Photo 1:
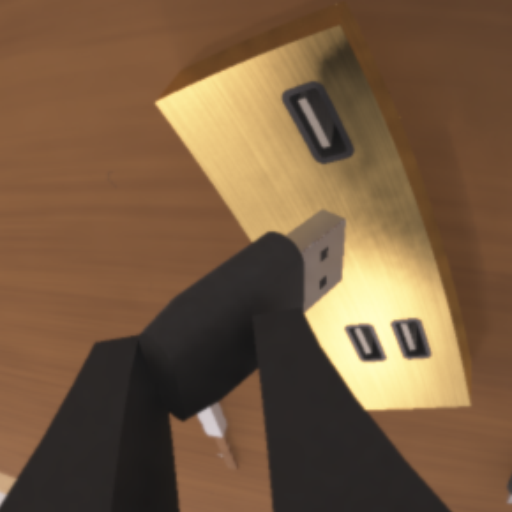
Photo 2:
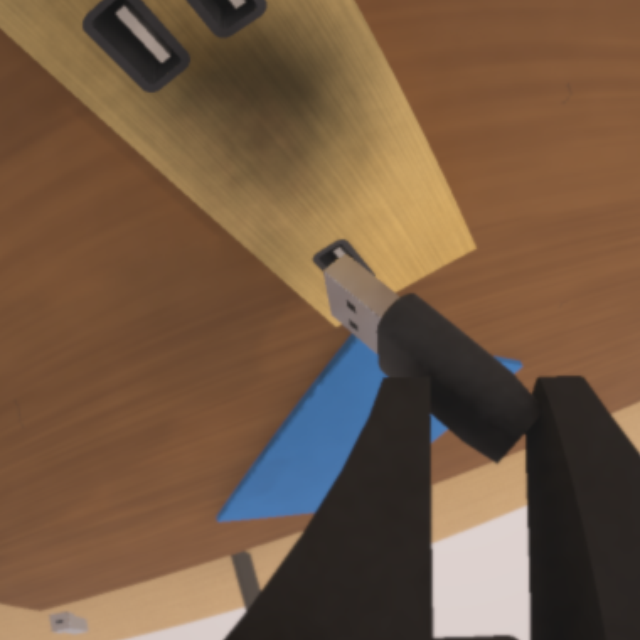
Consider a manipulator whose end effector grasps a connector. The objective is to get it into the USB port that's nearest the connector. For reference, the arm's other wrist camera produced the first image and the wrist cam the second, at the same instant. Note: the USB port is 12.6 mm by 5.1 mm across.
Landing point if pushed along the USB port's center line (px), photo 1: (343, 188)
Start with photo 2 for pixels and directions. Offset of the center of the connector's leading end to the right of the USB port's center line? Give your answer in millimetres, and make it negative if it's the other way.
-2
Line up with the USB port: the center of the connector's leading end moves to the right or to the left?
Right
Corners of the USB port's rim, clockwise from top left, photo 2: (317, 257), (341, 243), (370, 278), (349, 290)
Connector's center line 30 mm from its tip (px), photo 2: (491, 414)
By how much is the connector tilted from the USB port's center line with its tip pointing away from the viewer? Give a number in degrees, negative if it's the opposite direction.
-10.6
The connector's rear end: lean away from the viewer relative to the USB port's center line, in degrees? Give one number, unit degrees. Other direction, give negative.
10.6
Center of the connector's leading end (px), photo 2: (337, 285)
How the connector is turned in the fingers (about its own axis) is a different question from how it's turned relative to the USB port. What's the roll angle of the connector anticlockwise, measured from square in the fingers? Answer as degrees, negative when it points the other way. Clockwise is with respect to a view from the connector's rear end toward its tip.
-7.3
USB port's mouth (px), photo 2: (345, 268)
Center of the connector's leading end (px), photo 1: (333, 245)
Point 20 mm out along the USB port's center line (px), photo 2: (376, 349)
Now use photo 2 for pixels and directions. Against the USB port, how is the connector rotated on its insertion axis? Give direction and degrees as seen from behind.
Clockwise 21.3°
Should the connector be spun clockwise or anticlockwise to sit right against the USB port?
anticlockwise
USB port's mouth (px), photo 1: (319, 124)
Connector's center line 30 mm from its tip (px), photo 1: (193, 356)
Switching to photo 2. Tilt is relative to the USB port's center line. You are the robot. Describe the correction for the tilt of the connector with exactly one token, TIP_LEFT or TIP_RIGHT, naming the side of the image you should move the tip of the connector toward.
TIP_RIGHT
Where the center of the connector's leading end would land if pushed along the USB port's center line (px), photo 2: (316, 224)
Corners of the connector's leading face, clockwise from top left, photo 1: (322, 207), (346, 218), (342, 280), (320, 269)
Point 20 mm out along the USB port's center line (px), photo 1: (300, 196)
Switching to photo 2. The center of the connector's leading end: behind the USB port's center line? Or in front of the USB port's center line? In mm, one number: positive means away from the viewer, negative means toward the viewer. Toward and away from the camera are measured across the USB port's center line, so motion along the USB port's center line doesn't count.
-13
